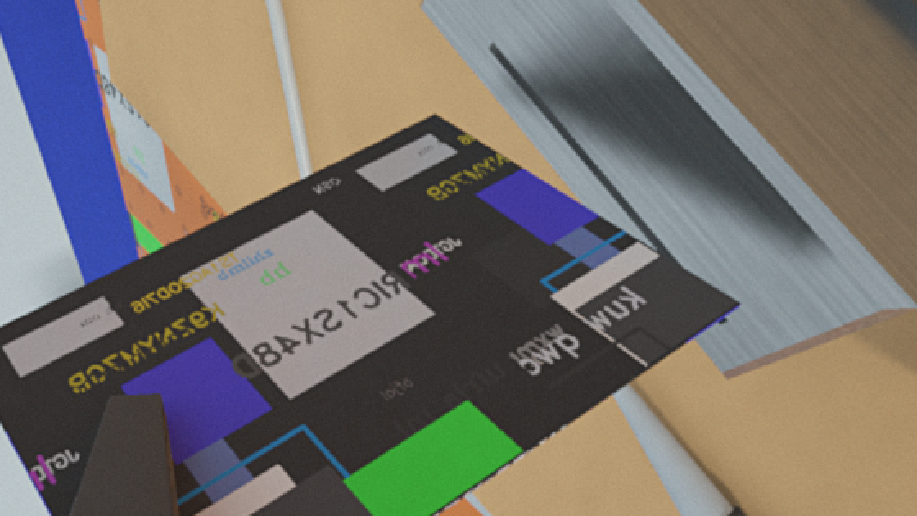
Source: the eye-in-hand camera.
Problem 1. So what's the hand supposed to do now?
Roll the gripped plastic card 21° clockwise, as seen from its back end. Then guide it straight in.
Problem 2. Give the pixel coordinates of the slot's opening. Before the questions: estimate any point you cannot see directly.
[601, 176]
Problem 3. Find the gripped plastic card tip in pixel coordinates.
[566, 196]
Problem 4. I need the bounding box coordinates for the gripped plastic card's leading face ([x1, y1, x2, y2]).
[441, 116, 732, 301]
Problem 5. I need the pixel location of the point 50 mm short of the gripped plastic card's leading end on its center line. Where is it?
[292, 352]
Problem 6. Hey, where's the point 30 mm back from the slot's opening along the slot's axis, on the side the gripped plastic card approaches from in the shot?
[451, 261]
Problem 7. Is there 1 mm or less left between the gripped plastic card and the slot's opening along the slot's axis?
No
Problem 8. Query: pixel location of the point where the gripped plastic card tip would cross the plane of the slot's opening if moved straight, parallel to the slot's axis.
[600, 177]
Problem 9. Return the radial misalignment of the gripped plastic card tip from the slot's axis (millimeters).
0 mm
